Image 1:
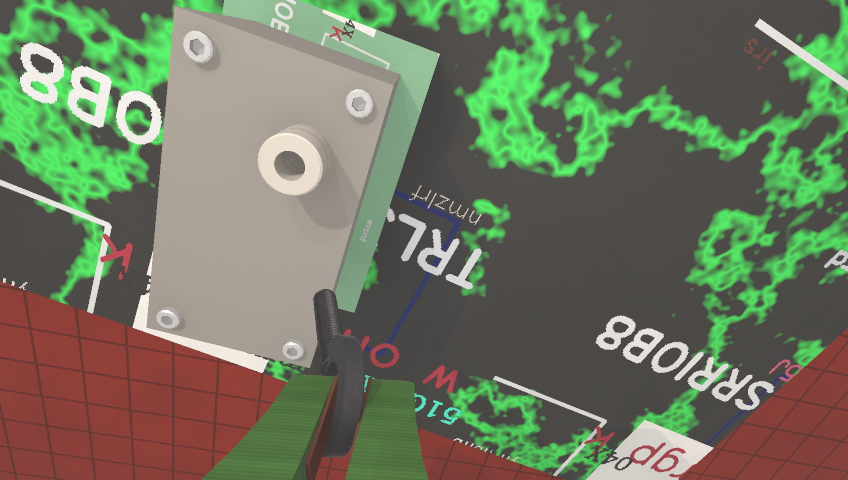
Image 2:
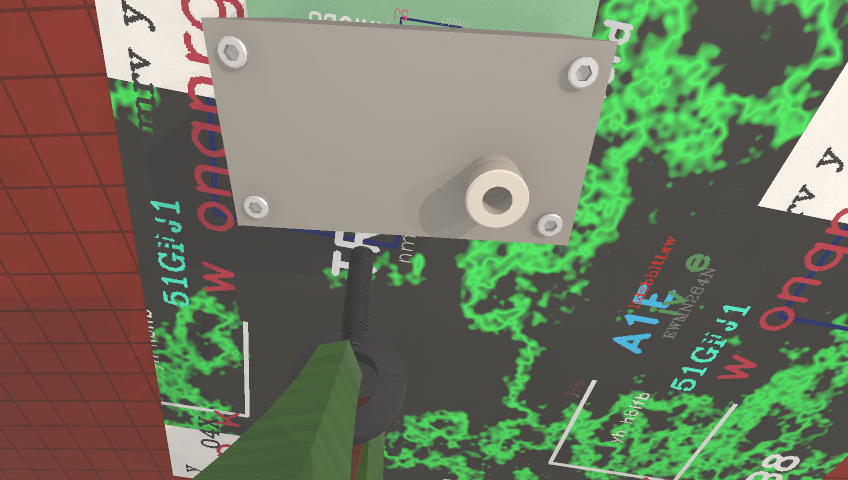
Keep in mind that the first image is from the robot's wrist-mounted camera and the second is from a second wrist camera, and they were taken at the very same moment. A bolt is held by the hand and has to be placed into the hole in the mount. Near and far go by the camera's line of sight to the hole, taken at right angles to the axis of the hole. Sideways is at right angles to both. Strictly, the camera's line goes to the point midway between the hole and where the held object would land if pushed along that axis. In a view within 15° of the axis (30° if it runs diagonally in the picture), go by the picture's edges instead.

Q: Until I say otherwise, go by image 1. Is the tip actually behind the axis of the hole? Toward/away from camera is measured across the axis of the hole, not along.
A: Yes

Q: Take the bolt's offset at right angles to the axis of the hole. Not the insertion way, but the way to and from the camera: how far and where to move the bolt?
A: 22.5 mm closer to the camera

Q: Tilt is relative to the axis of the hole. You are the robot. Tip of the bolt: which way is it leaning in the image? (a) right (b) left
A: b

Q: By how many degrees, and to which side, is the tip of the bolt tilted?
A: 13.3° to the left

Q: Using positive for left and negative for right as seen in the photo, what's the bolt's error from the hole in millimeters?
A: -19.2 mm
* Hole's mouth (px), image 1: (289, 166)
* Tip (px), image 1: (324, 298)
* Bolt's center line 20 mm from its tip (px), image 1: (333, 357)
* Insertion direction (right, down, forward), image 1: [-0.02, -0.41, 0.91]
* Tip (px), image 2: (362, 253)
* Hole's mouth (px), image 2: (497, 200)
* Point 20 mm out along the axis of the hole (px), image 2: (513, 252)
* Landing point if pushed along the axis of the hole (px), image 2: (362, 251)
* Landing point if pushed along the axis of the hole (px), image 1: (325, 296)
